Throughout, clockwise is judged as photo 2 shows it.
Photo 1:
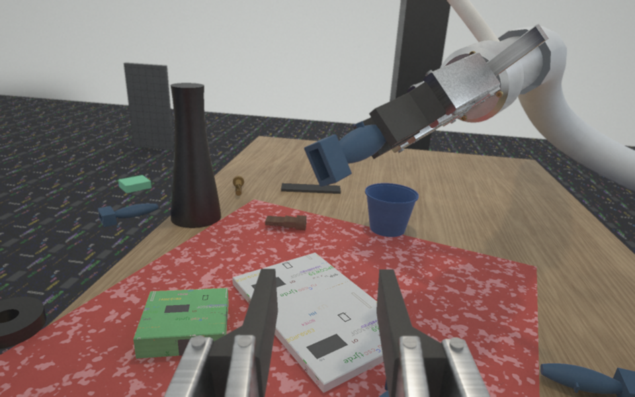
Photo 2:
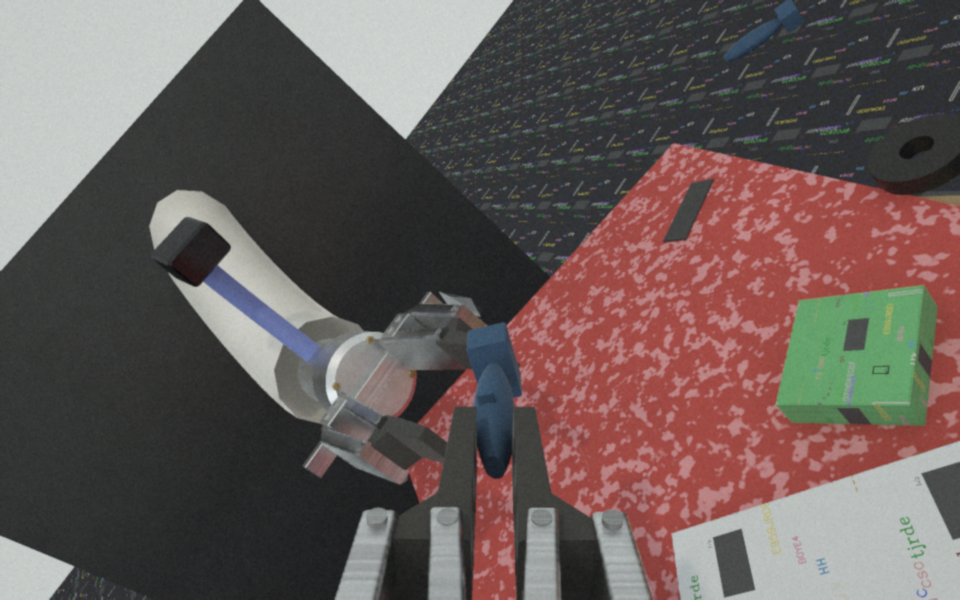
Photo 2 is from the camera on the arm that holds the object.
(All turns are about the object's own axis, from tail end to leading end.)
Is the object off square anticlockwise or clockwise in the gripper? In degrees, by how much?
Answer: 15° anticlockwise
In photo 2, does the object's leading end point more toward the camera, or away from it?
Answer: away
